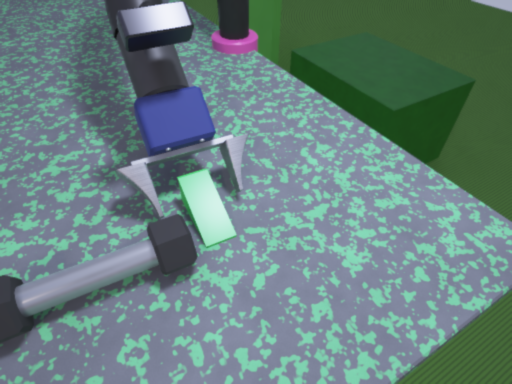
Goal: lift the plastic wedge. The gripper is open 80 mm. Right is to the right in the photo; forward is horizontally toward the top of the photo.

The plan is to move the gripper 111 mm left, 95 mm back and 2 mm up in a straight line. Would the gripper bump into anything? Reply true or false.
true
